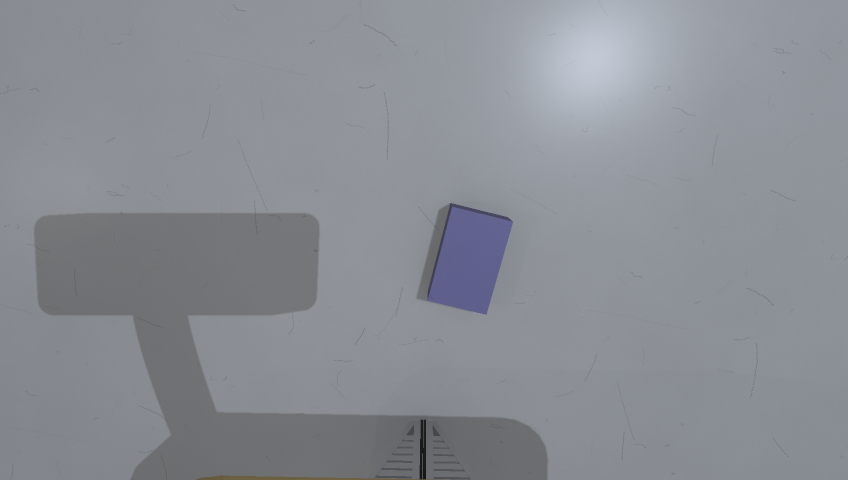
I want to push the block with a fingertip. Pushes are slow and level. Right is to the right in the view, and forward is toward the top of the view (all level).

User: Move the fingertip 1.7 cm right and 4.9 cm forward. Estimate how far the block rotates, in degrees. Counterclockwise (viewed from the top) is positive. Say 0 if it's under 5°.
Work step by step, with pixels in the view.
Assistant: The push goes from (423, 427) to (473, 298).
In the view, it goes mostly up.
The center of mass is at (468, 258).
The push's line passes right of the center of mass.
Pushing up, right of the center of mass, turns it counterclockwise.
Answer: 12
